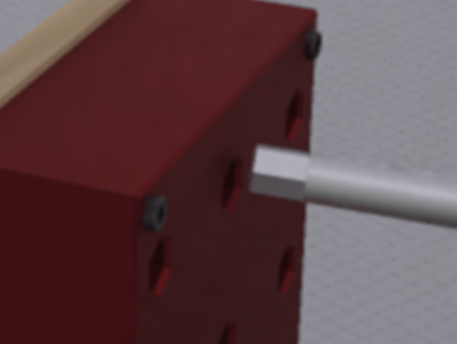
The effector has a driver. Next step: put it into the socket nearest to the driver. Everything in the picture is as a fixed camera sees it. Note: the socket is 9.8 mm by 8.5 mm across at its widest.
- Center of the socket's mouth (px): [232, 185]
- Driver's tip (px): [250, 167]
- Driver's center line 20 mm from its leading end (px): [361, 186]
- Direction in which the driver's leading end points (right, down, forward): [-0.98, -0.17, 0.11]
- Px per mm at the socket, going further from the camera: 1.7
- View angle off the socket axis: 72°
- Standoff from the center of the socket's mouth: 3.5 mm
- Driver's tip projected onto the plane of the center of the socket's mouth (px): [232, 163]
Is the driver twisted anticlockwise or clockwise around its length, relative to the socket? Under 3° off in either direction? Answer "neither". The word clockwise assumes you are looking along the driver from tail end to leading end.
Anticlockwise
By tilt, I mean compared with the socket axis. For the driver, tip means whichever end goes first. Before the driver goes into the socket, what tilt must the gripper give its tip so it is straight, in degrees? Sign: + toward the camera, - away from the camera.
-18°
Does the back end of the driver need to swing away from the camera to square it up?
No
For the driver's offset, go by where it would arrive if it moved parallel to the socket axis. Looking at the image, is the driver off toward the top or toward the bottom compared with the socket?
It's off toward the top of the image.
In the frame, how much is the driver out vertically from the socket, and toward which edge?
3.9 mm, toward the top edge
